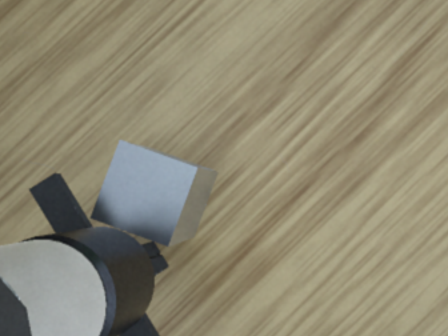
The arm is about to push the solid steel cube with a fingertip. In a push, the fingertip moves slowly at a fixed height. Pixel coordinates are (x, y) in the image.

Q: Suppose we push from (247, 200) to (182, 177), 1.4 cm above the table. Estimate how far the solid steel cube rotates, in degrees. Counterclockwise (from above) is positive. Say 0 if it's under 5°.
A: 44
